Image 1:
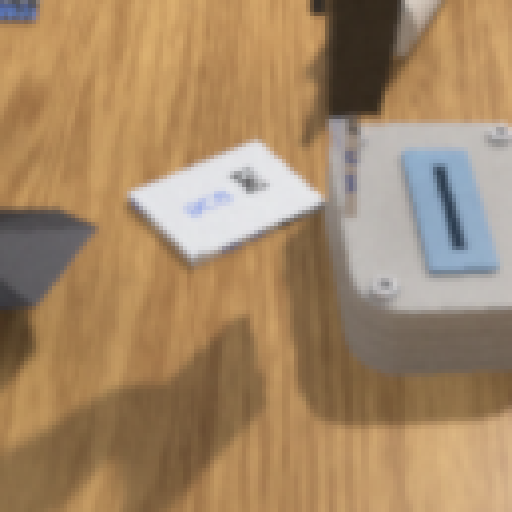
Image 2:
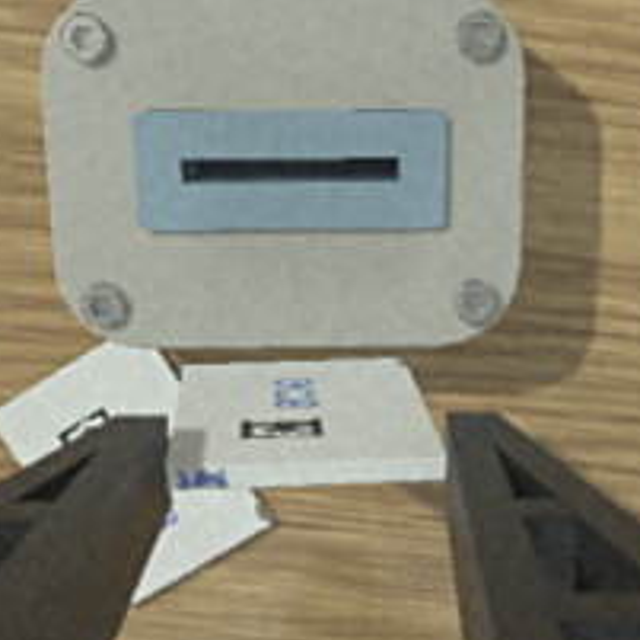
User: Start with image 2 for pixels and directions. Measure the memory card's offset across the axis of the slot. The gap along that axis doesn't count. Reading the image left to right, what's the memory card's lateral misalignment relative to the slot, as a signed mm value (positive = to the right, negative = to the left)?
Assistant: +0.7 mm
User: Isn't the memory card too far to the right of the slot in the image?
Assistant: Yes
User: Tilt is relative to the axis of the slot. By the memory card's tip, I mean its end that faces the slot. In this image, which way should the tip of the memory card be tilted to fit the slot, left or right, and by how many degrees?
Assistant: Right, 5.7 degrees
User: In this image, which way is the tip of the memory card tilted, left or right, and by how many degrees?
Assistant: Left, 5.7 degrees
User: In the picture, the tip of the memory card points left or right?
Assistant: left
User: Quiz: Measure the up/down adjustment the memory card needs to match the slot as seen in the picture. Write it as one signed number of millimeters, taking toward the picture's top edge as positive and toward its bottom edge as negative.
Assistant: +20.8 mm
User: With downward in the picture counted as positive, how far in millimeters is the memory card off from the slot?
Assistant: +20.8 mm
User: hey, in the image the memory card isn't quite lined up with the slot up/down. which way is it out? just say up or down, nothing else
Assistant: down
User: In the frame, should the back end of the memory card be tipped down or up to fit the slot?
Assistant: up
